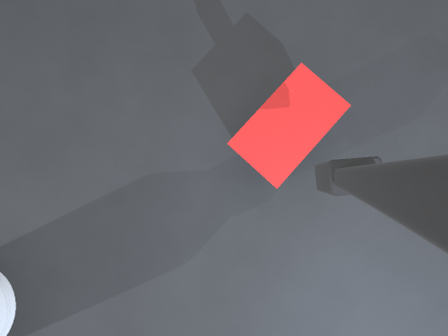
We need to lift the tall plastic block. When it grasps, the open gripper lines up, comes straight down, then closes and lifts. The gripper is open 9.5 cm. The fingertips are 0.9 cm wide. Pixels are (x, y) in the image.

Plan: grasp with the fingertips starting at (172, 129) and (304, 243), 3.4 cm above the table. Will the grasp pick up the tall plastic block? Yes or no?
No
